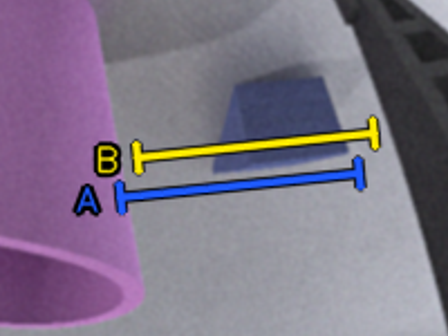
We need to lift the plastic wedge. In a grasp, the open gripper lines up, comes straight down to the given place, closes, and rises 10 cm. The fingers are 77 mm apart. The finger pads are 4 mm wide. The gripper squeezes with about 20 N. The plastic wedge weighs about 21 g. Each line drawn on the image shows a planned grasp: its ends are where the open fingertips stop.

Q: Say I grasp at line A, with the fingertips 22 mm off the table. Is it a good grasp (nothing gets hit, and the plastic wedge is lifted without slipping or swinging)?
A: No
